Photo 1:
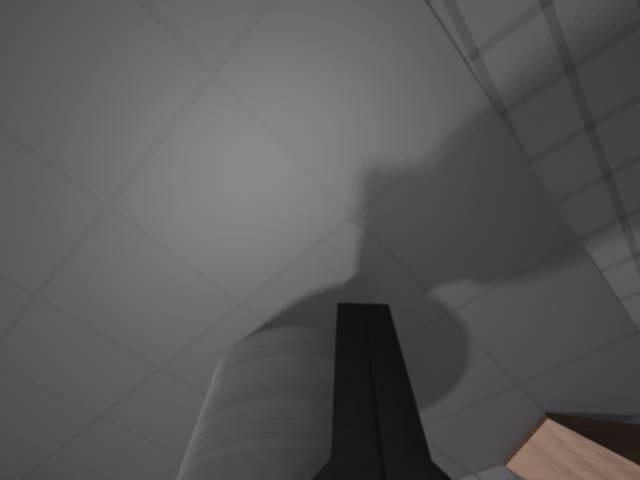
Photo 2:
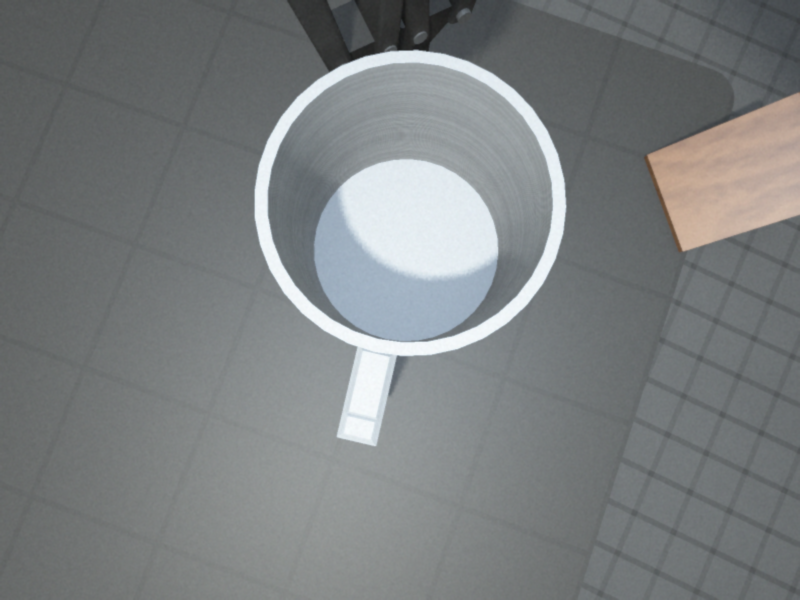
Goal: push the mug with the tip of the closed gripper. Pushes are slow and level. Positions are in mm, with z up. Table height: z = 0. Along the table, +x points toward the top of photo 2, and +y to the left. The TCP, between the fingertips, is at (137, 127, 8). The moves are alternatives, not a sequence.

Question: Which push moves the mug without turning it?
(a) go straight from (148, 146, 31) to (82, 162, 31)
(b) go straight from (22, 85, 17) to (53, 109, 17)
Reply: (b)
